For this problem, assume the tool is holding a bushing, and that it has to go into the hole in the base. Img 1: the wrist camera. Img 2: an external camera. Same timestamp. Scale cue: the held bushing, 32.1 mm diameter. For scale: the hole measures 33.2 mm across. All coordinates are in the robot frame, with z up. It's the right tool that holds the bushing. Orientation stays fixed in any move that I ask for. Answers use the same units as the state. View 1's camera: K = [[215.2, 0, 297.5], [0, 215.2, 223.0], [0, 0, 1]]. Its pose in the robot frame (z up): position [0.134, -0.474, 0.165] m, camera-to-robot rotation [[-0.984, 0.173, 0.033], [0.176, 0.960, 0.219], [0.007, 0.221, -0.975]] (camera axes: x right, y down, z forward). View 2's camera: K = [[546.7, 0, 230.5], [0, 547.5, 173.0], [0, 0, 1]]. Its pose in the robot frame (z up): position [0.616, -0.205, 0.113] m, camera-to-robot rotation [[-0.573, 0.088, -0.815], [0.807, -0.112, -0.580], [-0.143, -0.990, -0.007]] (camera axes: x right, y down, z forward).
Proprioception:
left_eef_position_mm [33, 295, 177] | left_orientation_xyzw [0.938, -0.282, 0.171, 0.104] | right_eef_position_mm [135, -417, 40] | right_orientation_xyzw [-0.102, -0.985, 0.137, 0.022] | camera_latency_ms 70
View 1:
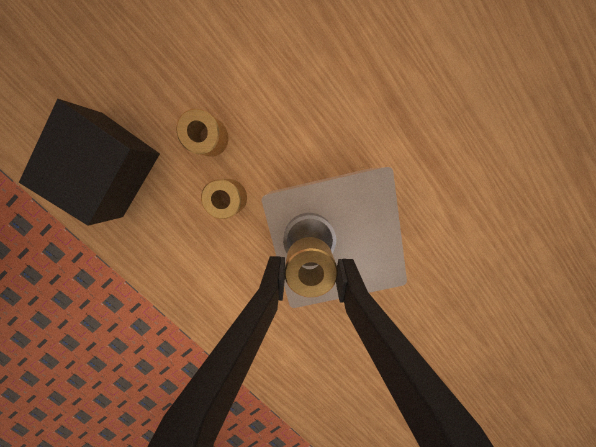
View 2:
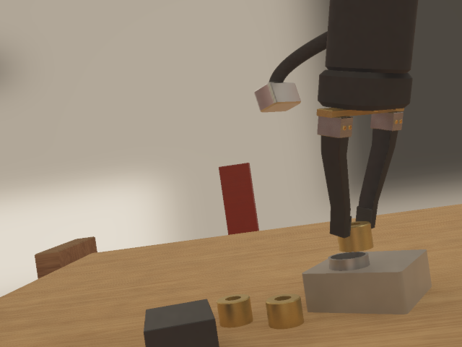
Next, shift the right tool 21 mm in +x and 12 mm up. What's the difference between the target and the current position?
[21, 0, 12]

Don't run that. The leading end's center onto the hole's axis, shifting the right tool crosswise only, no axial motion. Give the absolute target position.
[133, -427, 40]
